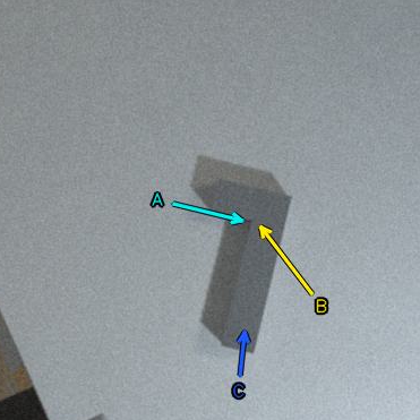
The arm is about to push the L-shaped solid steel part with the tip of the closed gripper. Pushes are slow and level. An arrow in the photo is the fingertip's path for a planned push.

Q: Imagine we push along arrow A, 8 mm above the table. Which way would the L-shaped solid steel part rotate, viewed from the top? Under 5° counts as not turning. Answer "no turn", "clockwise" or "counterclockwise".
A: clockwise
